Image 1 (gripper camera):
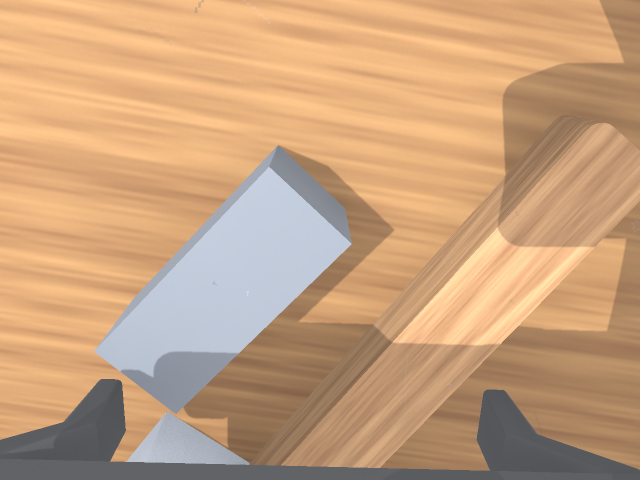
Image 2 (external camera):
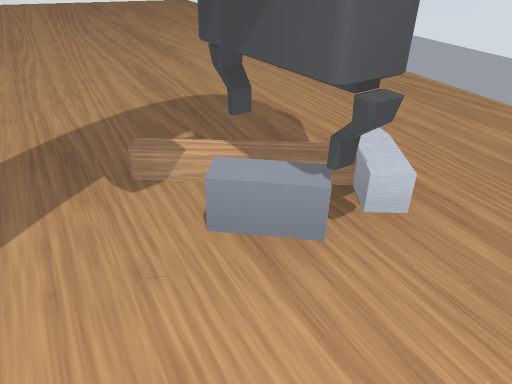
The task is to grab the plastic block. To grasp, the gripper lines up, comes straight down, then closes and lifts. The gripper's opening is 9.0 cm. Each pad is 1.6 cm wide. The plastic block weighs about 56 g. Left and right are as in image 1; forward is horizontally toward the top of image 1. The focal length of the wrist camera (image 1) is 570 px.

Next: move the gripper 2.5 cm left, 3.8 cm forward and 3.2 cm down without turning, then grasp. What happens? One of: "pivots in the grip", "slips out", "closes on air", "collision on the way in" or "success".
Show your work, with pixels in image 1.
Open fingertips: (55, 225) and (372, 235)
Their height above the table: 1.0 cm
Way in: clear.
The fingers overlap it by 2.4 cm from their tips.
Width at the pads: 4.2 cm
Once gripped, the pads press on it head-on.
Weight: about 56 g
Center of mass: (228, 274), 1.4 cm horizontally from the middle of where it's gripped
The pads can hold that.
Answer: success
